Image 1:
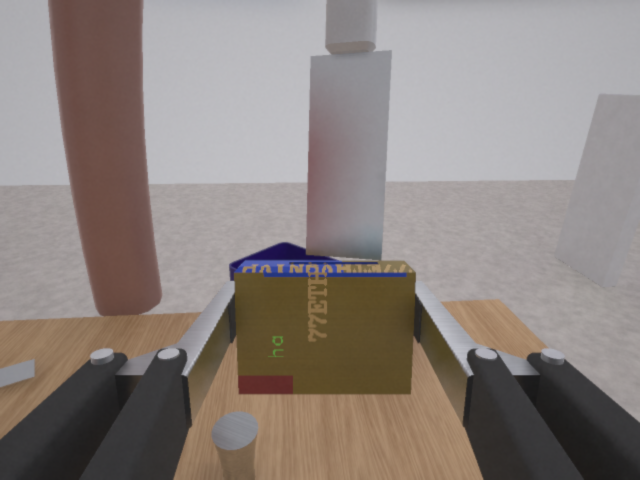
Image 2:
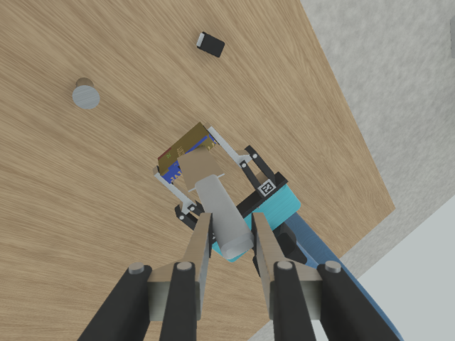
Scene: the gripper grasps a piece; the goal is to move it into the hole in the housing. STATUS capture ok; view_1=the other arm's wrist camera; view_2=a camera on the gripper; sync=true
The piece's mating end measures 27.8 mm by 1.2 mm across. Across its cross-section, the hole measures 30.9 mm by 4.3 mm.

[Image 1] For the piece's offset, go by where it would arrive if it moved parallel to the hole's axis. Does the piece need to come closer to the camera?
Yes.

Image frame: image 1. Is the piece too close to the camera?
No.

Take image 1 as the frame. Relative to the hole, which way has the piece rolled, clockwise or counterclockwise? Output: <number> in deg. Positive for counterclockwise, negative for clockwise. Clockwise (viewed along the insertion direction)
-17

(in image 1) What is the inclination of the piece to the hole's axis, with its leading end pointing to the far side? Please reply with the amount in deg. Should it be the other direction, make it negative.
-2

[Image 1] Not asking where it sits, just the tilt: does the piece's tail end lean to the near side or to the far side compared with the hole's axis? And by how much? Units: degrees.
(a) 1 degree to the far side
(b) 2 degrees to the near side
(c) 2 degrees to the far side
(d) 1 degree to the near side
c

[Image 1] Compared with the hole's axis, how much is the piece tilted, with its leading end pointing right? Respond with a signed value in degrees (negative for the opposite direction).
-2

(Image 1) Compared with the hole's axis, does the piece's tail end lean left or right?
right

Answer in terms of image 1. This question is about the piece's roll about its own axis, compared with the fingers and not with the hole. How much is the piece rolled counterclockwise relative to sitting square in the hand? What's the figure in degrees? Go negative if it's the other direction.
21
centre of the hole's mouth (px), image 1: (333, 263)
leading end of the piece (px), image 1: (342, 257)
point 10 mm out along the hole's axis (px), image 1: (333, 234)
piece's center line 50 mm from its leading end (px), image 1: (348, 113)
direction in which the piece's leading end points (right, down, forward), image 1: [-0.03, 0.99, 0.12]
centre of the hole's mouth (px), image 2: (191, 157)
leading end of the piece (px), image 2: (190, 151)
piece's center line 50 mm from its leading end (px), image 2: (201, 172)
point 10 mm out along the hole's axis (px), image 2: (193, 161)
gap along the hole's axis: 1 mm
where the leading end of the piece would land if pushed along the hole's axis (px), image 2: (190, 151)
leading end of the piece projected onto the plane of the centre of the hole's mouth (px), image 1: (342, 259)
